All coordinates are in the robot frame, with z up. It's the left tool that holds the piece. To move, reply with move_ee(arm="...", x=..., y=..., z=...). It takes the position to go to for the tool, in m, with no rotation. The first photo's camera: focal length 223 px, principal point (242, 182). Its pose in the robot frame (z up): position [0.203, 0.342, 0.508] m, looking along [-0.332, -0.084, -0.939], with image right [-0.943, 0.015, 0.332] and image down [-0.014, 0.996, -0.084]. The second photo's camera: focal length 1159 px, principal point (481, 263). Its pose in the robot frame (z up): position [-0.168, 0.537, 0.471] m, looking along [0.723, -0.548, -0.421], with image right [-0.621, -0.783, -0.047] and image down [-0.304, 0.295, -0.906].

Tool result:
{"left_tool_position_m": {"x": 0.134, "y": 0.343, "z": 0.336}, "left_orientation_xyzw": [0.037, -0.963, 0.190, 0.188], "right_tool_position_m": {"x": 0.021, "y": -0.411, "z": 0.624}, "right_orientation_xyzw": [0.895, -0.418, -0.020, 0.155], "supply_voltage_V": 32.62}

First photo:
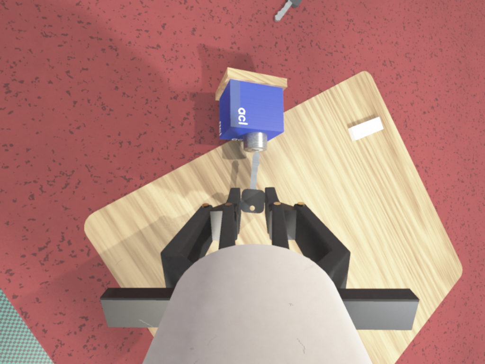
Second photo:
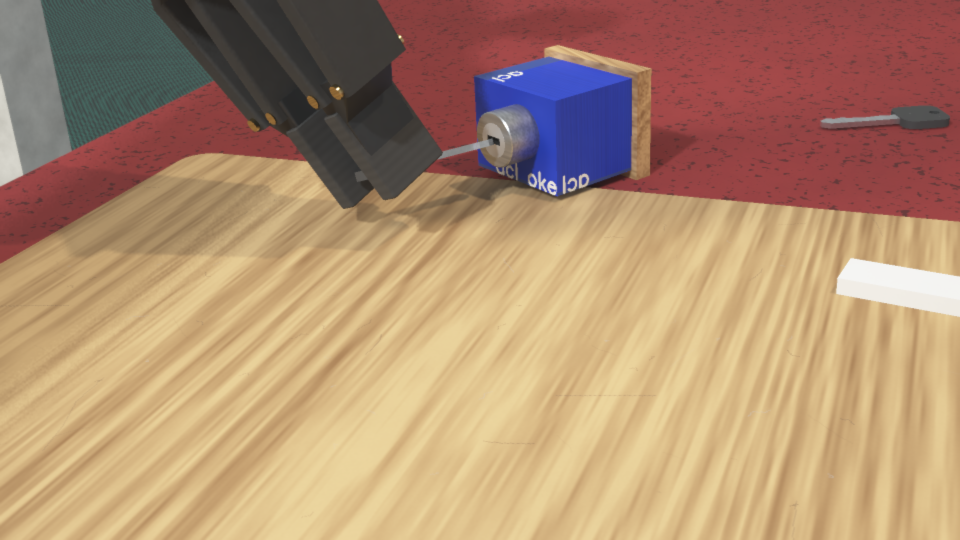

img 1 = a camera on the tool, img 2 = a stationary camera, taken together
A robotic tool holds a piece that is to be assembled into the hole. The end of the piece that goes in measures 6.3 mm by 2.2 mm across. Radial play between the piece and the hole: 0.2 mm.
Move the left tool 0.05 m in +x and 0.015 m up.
move_ee(arm="left", x=0.184, y=0.343, z=0.351)
